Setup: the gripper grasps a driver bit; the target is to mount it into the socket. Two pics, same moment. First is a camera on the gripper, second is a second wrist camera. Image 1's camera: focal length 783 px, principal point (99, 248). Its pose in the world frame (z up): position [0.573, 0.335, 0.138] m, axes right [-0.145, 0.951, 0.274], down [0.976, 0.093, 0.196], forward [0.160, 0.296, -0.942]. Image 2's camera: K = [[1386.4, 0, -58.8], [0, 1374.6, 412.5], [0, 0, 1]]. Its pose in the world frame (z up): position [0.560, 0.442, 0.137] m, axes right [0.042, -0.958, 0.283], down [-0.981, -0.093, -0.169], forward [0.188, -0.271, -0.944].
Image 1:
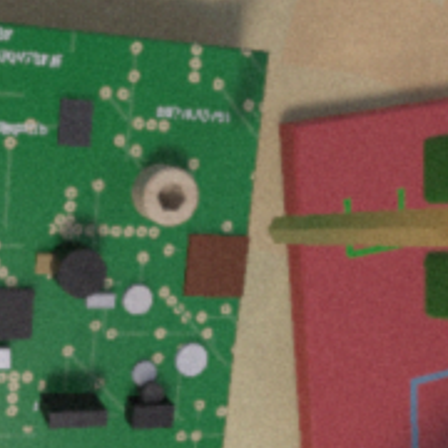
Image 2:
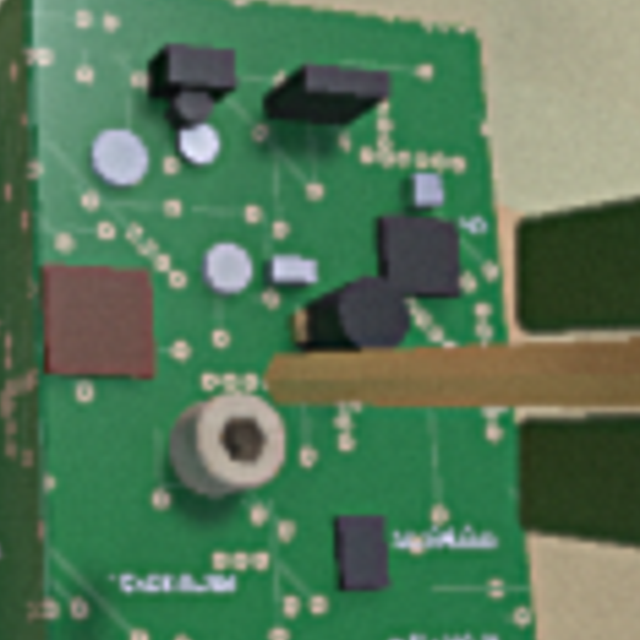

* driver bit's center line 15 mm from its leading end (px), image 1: (346, 228)
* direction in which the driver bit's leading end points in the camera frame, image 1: [-0.28, -0.01, 0.96]
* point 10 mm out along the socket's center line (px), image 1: (197, 206)

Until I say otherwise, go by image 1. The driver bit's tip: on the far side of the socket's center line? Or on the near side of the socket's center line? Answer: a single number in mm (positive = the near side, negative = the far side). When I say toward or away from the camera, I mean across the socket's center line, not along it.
-8

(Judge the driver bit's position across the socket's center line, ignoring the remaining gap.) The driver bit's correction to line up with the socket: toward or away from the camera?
Toward

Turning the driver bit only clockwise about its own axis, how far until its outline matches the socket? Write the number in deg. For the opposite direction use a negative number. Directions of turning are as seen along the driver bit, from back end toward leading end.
2.9
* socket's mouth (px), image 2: (243, 439)
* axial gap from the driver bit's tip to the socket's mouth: 21 mm
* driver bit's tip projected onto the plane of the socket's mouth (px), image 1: (216, 207)
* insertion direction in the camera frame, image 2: [-0.28, 0.17, 0.94]
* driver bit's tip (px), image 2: (285, 379)
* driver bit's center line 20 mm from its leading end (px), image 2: (453, 376)
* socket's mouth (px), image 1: (172, 197)
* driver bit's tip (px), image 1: (280, 230)
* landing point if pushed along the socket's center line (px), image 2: (166, 423)

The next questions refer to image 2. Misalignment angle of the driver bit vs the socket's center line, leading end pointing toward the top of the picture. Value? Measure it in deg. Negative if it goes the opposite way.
10.0

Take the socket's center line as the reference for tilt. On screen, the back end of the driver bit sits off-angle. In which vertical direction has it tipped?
Down
